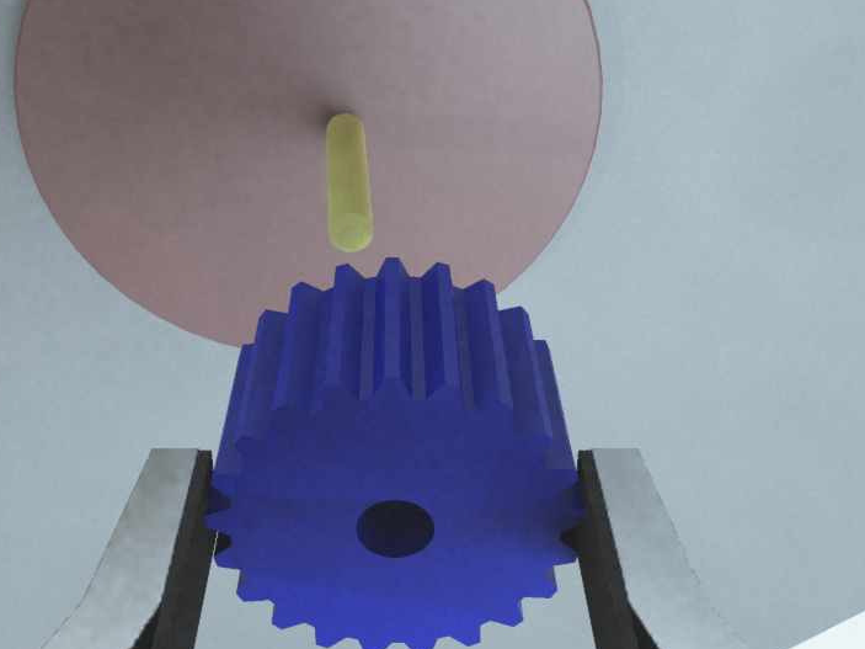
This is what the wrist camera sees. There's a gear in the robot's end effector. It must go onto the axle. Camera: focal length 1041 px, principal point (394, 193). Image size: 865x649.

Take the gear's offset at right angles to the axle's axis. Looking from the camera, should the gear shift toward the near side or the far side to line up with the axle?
Near side
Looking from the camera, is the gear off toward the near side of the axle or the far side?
Far side
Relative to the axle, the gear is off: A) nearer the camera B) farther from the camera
B
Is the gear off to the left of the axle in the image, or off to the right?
It's off to the right.
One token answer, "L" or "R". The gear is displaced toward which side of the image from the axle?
R
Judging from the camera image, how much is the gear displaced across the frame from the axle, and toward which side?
3.9 mm toward the right
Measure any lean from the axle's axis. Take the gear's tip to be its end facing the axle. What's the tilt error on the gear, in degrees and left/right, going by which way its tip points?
4° right
